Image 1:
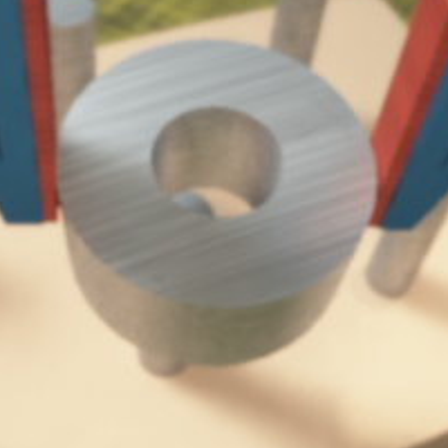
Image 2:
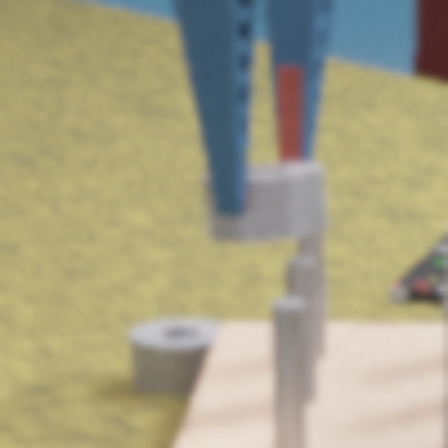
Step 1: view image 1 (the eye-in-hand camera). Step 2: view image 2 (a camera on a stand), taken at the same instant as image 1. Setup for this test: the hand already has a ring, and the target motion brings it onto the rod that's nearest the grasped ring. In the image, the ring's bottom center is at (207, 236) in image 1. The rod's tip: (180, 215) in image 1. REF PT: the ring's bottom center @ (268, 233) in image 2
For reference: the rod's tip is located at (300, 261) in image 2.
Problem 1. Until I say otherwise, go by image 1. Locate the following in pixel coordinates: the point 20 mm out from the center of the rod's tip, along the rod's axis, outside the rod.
(193, 98)

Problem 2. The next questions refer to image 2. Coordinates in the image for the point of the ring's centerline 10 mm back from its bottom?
(264, 192)

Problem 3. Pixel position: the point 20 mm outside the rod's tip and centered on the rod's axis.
(299, 179)

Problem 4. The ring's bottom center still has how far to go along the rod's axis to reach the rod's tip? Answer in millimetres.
6.6 mm

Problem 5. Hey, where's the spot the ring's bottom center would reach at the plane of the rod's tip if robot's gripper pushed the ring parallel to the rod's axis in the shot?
(269, 260)

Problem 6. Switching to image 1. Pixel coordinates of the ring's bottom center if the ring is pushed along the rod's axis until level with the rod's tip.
(202, 269)

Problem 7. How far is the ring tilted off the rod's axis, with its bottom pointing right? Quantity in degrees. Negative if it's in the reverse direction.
1.0

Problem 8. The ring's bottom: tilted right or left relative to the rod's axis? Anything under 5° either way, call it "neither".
neither

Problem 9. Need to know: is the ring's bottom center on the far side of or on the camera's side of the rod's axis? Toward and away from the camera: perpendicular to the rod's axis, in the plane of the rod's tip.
Camera's side

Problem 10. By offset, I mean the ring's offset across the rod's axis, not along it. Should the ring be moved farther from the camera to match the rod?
Yes

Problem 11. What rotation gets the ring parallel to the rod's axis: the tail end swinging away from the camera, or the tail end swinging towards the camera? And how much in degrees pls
Away, 6.6°

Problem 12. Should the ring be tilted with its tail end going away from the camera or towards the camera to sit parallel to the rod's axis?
Away
